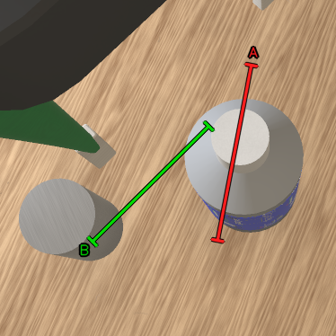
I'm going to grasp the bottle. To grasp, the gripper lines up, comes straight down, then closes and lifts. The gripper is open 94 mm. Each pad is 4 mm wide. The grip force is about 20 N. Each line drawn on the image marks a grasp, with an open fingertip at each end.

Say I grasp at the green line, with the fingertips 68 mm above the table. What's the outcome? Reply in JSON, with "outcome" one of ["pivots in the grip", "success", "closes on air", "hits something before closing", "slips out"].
{"outcome": "hits something before closing"}
